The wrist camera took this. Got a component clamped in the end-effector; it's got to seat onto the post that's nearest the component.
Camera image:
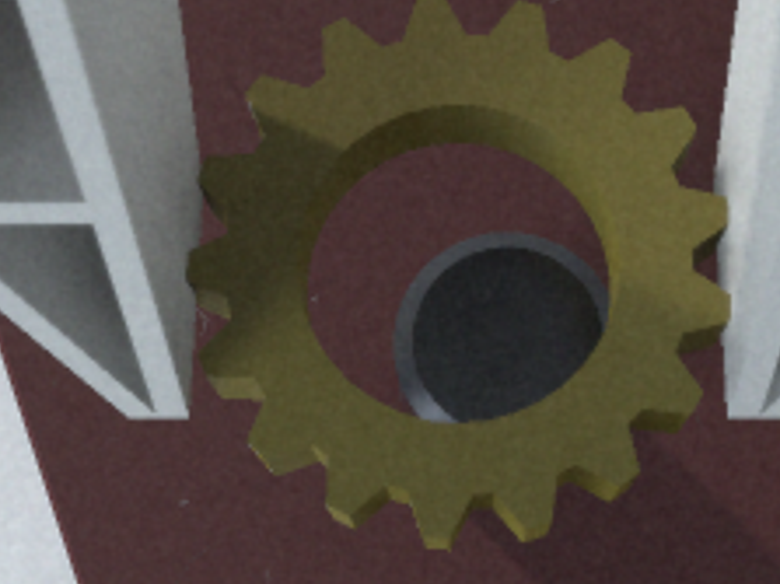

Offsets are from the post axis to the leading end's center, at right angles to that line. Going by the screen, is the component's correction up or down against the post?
The correction is down on the screen.
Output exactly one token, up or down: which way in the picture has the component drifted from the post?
up
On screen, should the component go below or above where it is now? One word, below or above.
below
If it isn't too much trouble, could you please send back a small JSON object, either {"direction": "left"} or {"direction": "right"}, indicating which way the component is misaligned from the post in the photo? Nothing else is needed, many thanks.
{"direction": "left"}
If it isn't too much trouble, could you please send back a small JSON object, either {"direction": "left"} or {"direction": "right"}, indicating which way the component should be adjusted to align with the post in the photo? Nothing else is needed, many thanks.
{"direction": "right"}
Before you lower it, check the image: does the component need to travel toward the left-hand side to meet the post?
No
